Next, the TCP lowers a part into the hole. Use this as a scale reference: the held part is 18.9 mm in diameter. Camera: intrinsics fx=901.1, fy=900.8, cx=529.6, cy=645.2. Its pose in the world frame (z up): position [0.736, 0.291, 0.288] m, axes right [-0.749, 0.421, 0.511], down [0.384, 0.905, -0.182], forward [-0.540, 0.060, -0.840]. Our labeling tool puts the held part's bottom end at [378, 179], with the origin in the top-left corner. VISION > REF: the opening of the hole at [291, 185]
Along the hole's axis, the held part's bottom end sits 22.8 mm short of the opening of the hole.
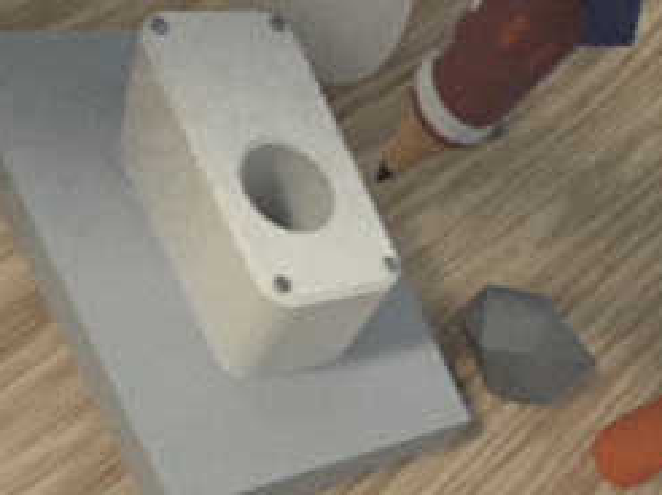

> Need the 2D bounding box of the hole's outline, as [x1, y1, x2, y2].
[242, 140, 337, 230]

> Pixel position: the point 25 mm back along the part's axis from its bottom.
[420, 135]

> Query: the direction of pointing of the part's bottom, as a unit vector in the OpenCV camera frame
[-0.53, -0.02, 0.85]

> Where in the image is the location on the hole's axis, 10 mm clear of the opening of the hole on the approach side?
[301, 161]

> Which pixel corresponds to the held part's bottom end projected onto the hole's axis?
[317, 129]

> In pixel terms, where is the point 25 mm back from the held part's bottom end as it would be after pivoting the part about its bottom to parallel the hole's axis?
[418, 114]

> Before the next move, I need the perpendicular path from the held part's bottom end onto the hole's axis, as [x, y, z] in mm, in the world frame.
[11.1, -14.6, 0.0]

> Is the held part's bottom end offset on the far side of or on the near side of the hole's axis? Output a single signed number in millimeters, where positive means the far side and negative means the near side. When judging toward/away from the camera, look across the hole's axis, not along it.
-1.2

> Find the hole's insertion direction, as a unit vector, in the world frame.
[0.00, 0.00, -1.00]

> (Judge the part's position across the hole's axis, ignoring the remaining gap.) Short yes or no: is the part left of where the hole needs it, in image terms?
No

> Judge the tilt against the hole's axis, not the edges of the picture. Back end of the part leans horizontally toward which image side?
Right

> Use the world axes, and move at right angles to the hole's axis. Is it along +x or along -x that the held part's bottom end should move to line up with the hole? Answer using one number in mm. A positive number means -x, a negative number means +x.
-11.1

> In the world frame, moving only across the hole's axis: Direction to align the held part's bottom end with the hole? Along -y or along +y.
-y

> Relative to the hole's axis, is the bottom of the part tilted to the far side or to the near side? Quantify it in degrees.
10.2° to the far side
